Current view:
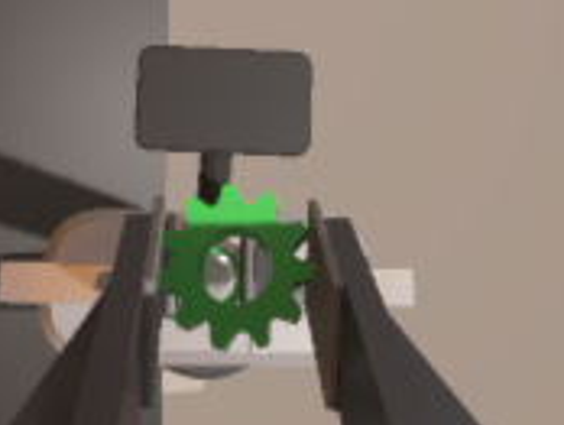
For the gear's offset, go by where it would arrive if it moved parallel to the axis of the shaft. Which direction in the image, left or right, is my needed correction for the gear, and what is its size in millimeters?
Left, 4.5 mm
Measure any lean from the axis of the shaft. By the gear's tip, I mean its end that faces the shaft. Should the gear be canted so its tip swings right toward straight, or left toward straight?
Left
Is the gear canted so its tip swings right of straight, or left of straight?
Right
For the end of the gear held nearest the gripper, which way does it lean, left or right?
left
